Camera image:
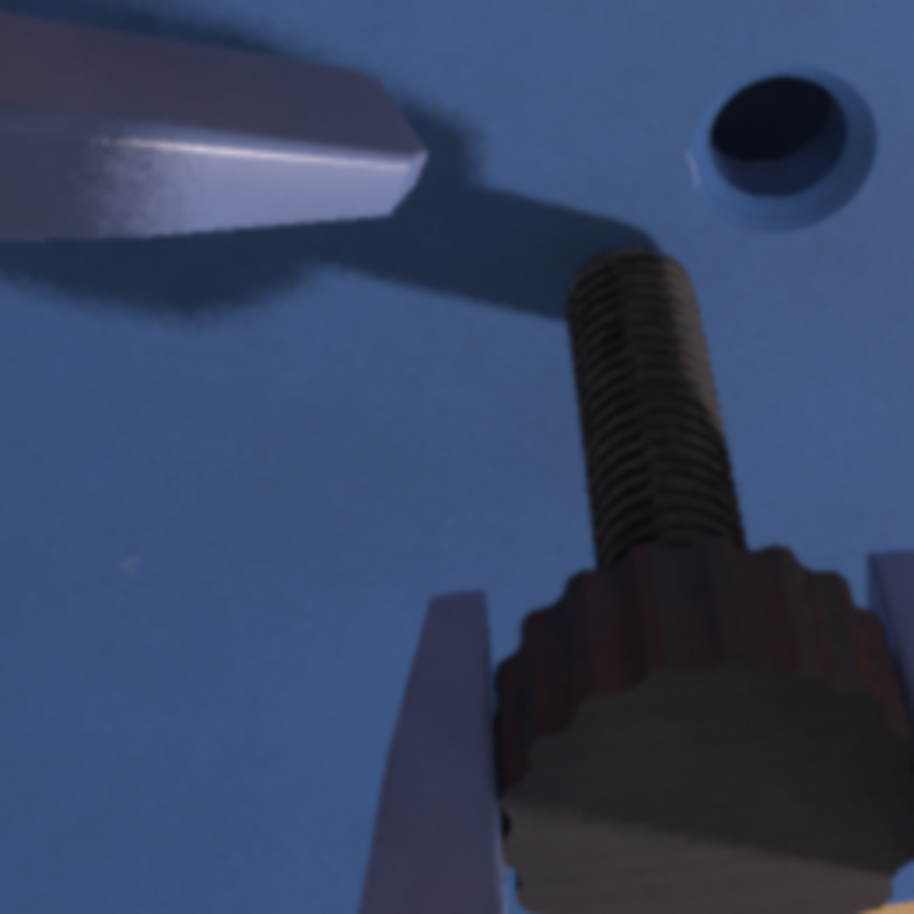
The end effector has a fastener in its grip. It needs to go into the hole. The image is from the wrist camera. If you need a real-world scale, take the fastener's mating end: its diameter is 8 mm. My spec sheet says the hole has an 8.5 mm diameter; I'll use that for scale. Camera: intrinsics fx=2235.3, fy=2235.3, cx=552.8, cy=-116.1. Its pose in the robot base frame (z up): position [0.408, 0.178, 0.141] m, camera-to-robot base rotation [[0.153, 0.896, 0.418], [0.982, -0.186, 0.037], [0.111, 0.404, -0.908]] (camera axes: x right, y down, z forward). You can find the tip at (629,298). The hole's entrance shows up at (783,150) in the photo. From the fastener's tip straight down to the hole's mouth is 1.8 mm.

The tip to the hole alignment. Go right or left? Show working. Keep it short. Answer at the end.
Tip at (629,298), hole at (783,150)
Gap along the axis ≈ 1.8 mm
Pushed straight in, it lands at (625,281)
Its miss has a component of 189.6 px left
Scale that way ≈ 16.64 px/mm
Offset = 189.6 / 16.64 = 11.4 mm
Final answer: right
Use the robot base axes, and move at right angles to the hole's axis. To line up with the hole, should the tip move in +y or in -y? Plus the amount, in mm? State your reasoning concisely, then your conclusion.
Move right ≈ 11.4 mm, along [-0.13, 0.99, 0.00]
Move away from the camera ≈ -5.5 mm, along [0.99, 0.13, 0.00]
y: 11.4 × 0.99 + -5.5 × 0.13 = 10.6 mm
Final answer: +y, 10.6 mm
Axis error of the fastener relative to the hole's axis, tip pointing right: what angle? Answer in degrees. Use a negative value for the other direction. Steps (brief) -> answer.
Tip at (629,298)
30 mm back along its center line: (689,666)
If it were straight, that would be at (719,657)
The difference has a component of 30.9 px left
At about 20.92 px/mm, that's 30.9 / 20.92 = 1.5 mm
Its rear end leans asin(1.5 / 30) = 3° that way, so its tip points right
Final answer: +3
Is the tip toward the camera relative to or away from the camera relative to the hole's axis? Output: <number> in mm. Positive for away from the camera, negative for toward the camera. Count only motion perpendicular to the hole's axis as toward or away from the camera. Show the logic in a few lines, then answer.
Tip at (629,298), hole at (783,150)
Gap along the axis ≈ 1.8 mm
Pushed straight in, it lands at (625,281)
Its miss has a component of 77.2 px away from the camera
Scale that way ≈ 13.98 px/mm
Offset = 77.2 / 13.98 = 5.5 mm
Final answer: +5.5
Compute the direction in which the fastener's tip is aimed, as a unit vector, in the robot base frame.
[-0.01, 0.05, -1.00]
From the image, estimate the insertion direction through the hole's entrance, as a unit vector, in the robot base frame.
[0.00, 0.00, -1.00]
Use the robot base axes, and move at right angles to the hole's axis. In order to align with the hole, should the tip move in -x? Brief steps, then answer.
Move right ≈ 11.4 mm, along [-0.13, 0.99, 0.00]
Move away from the camera ≈ -5.5 mm, along [0.99, 0.13, 0.00]
x: 11.4 × -0.13 + -5.5 × 0.99 = -6.9 mm
Final answer: yes
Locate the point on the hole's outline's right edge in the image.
(851,128)
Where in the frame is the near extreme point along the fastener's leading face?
(612,247)
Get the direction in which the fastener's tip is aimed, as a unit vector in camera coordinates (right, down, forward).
[-0.06, -0.42, 0.91]
